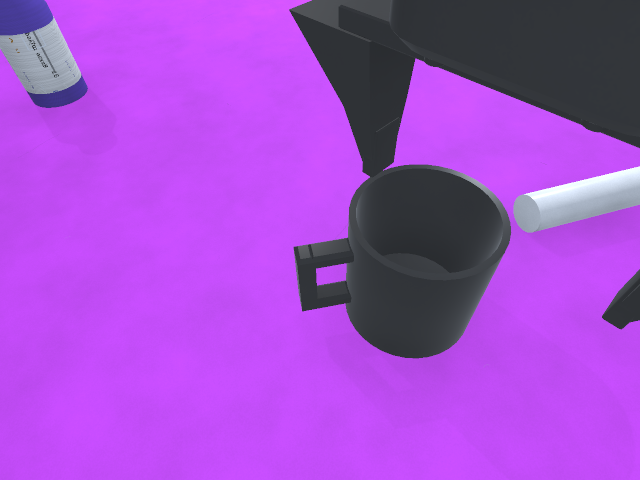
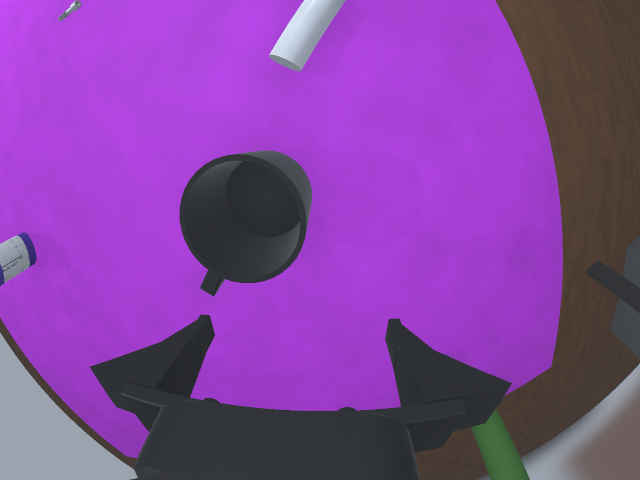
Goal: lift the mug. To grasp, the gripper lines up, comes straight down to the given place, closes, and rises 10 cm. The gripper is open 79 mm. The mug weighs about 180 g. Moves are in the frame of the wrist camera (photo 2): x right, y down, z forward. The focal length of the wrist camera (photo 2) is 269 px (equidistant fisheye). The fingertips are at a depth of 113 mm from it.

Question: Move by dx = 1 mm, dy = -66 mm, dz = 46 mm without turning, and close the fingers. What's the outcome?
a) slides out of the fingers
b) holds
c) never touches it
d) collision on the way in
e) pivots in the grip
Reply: b

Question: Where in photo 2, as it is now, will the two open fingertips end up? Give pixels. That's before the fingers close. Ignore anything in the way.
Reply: (240, 196) and (370, 195)

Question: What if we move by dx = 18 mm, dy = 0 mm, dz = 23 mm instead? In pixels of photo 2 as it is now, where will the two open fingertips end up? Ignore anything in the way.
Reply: (259, 314) and (407, 313)

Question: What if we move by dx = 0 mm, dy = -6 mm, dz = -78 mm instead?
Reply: (88, 396) and (482, 424)

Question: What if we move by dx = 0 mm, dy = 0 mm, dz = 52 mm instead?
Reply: (242, 301) and (367, 302)

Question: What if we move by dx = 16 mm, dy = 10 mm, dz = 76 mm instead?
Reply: (273, 307) and (382, 307)
